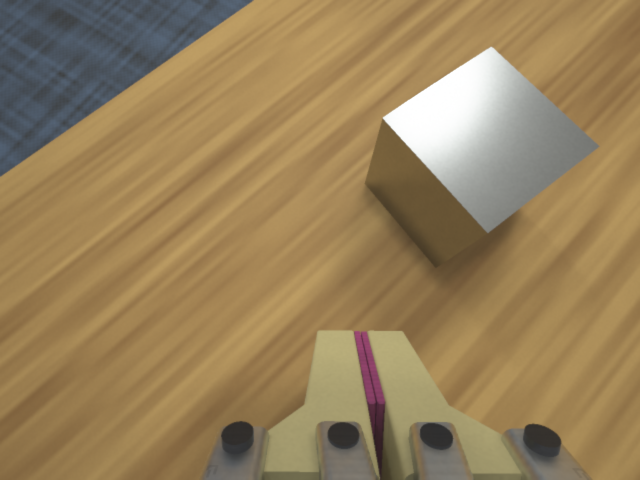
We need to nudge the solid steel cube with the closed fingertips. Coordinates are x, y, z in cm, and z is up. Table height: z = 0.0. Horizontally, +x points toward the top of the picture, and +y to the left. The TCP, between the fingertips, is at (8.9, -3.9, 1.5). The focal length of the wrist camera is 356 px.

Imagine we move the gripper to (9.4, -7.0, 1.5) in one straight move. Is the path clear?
Yes

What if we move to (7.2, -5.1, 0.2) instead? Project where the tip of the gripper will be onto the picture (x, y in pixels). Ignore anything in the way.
(397, 433)
